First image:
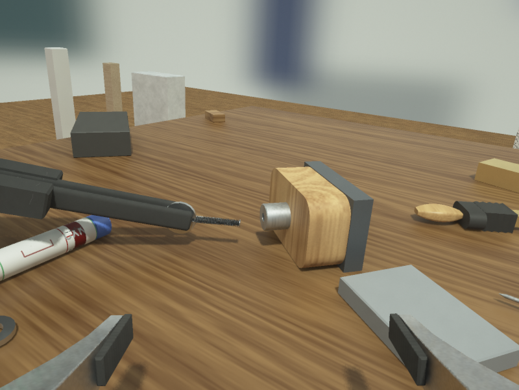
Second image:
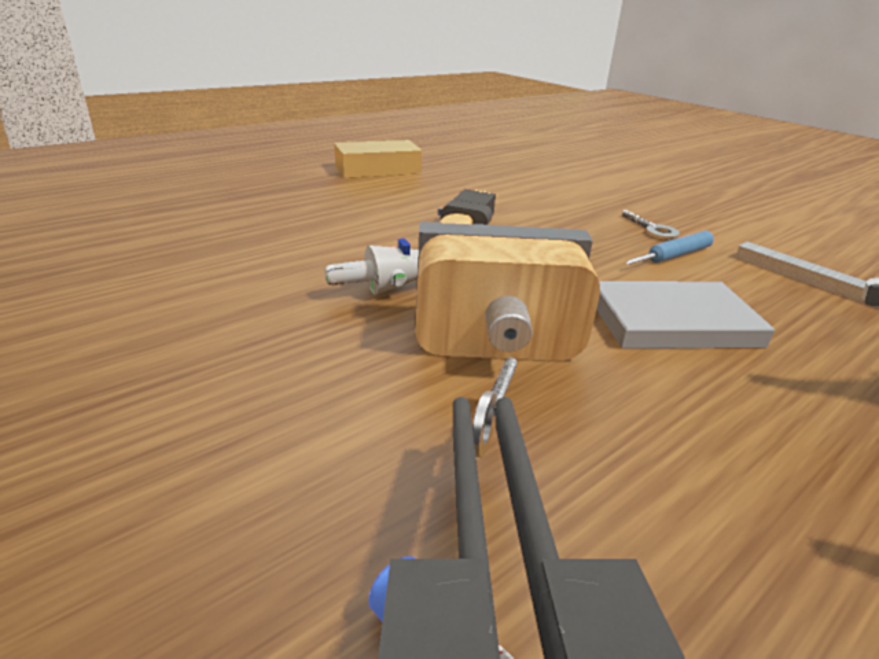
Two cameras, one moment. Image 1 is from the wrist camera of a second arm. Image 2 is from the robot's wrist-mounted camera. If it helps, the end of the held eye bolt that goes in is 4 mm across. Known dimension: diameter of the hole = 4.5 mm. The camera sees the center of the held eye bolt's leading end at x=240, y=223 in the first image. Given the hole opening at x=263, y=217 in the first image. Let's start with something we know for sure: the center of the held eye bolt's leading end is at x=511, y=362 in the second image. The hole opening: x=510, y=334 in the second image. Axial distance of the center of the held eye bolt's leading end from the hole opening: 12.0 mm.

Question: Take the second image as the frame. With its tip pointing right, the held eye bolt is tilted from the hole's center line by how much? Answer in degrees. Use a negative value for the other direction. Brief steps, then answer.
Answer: Tip at x=511, y=362
30 mm back along its center line: x=485, y=420
If it were straight, that would be at x=523, y=428
The difference has a component of 35.9 px left
At about 3.84 px/mm, that's 35.9 / 3.84 = 9.3 mm
Its rear end leans asin(9.3 / 30) = 18° that way, so its tip points right
Final answer: +18

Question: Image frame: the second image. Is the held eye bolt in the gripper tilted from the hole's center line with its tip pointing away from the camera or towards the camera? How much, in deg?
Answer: Away, 7°

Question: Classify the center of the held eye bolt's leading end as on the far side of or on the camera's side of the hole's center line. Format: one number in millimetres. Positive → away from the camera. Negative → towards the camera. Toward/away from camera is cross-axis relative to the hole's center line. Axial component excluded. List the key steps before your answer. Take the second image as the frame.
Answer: The second image: tip at x=511, y=362, hole at x=510, y=334
The first image: tip at x=240, y=223, hole at x=263, y=217
Let g be the gap along the axis, d the offset away from the second image's camera, and s the offset to the right in the second image
s ≈ -1.5 mm
In the second image it looks 8.7 mm out along the axis: 0.54 g + 0.84 d + 0.01 s = 8.7
In the first image it looks 12.0 mm out along the axis: 0.96 g + 0.05 d - 0.27 s = 12.0
Solving: g = 11.9 mm, d = 2.7 mm
Final answer: +2.7
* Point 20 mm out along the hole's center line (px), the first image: x=225, y=219
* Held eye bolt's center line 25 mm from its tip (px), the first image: x=192, y=218
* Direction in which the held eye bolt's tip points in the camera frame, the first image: [1.00, 0.09, -0.03]
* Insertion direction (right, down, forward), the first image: [0.96, -0.05, 0.27]
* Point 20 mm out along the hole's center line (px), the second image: x=517, y=370
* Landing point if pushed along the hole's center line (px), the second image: x=507, y=341
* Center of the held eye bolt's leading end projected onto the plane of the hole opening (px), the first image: x=262, y=221

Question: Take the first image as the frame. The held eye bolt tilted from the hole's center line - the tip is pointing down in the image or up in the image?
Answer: Down

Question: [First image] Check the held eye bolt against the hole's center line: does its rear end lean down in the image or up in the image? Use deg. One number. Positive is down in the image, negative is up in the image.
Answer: -9

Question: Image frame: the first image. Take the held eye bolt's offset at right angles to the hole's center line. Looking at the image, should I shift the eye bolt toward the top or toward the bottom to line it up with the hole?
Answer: Shift it toward the top of the image.

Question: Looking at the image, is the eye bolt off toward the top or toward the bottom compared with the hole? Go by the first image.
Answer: It's off toward the bottom of the image.
